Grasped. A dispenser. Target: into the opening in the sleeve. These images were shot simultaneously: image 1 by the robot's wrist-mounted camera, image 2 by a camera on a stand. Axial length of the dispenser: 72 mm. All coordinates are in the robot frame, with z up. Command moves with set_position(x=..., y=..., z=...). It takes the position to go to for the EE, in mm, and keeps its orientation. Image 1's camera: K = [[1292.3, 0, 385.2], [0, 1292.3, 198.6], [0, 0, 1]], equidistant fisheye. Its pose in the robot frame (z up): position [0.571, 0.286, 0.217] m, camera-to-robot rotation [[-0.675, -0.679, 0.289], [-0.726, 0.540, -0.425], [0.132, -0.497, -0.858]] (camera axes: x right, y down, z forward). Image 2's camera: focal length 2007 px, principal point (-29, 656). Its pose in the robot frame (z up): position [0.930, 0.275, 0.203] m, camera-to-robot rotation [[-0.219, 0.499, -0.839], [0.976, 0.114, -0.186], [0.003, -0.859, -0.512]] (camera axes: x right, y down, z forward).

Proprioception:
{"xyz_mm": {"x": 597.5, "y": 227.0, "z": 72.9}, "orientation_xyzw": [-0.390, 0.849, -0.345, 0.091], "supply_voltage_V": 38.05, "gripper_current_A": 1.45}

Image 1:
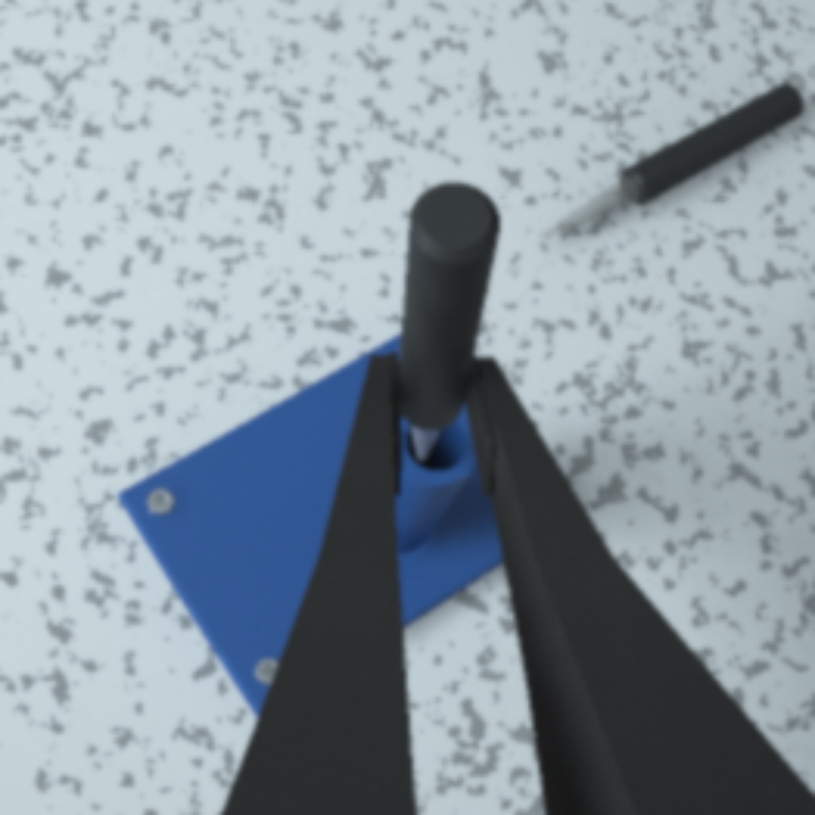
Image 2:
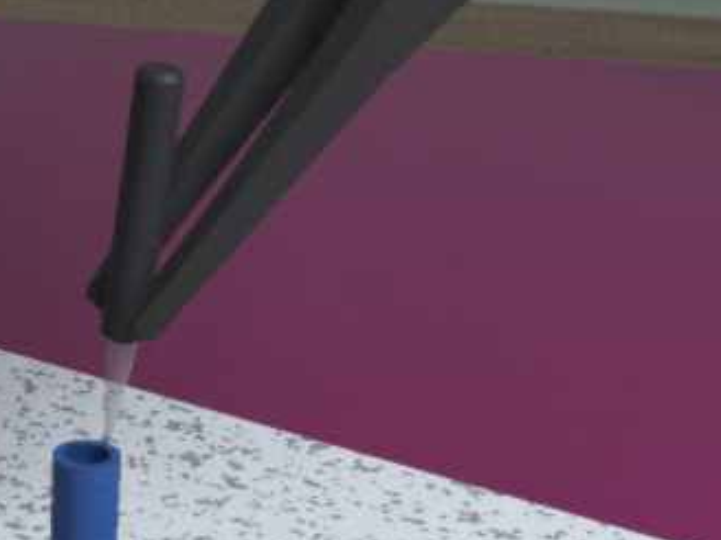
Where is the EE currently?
{"x": 597.5, "y": 227.0, "z": 72.9}

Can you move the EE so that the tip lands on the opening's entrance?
set_position(x=597.9, y=223.4, z=71.3)
